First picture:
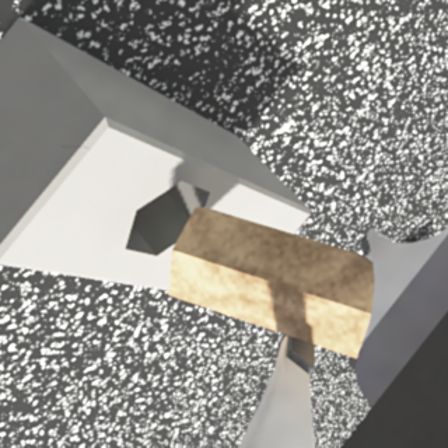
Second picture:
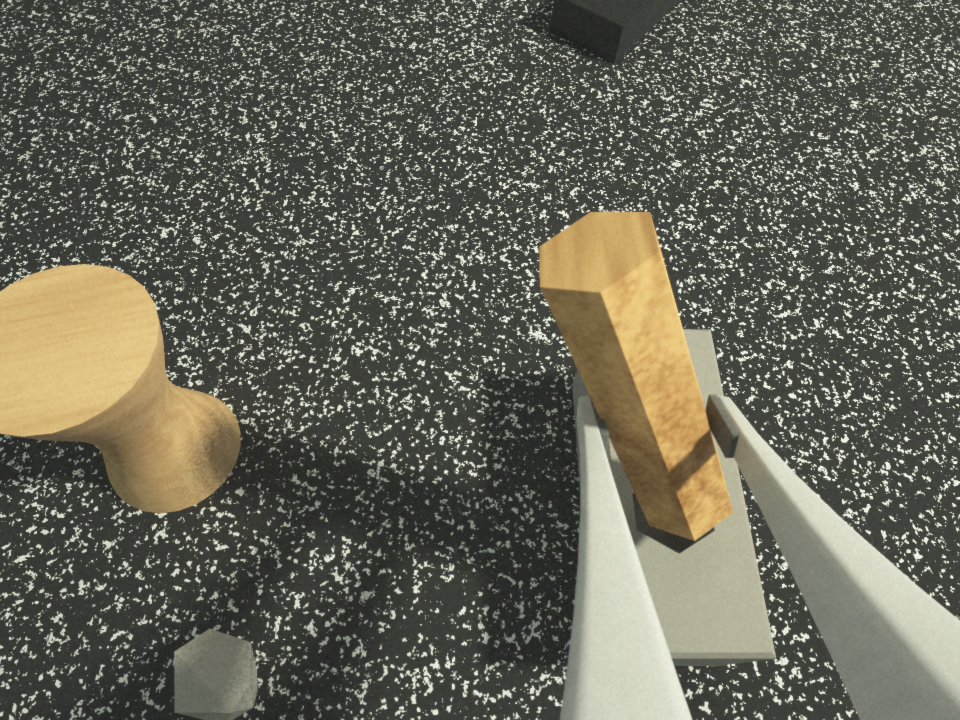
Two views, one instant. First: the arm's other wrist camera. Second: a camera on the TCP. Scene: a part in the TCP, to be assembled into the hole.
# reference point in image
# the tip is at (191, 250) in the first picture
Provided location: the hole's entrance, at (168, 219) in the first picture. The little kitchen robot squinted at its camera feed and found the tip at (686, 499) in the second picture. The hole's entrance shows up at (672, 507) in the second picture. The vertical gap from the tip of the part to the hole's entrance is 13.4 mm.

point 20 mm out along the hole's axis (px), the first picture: (207, 266)
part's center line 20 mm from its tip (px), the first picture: (257, 271)
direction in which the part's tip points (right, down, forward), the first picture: [-0.94, -0.24, 0.23]
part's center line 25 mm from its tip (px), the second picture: (669, 452)
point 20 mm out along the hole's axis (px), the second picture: (692, 489)
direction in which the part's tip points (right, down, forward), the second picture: [0.39, 0.66, 0.64]
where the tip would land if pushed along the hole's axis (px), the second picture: (673, 510)
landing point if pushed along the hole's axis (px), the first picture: (166, 219)

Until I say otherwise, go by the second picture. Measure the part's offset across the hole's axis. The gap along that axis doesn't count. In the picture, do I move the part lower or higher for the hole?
Move it higher in the picture.

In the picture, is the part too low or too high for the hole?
It's too low in the picture.

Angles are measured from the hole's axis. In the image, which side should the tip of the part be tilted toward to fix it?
Left

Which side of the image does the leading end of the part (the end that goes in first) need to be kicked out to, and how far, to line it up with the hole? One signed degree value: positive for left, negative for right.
25.1°

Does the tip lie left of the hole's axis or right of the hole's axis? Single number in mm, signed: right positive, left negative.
+0.1

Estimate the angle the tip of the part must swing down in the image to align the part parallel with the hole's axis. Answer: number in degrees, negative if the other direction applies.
-16.2

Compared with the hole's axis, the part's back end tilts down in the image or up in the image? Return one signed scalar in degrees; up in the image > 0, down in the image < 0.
+16.2
